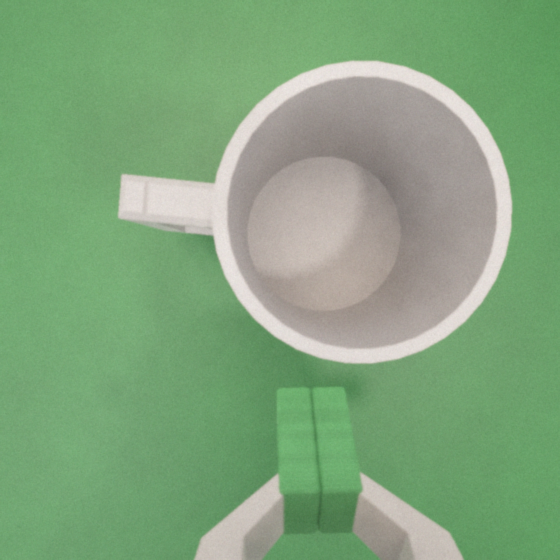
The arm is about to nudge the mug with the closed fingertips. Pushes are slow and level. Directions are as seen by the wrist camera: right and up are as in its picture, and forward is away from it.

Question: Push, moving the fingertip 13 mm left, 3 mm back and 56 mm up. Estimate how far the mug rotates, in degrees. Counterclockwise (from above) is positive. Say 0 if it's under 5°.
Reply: -19
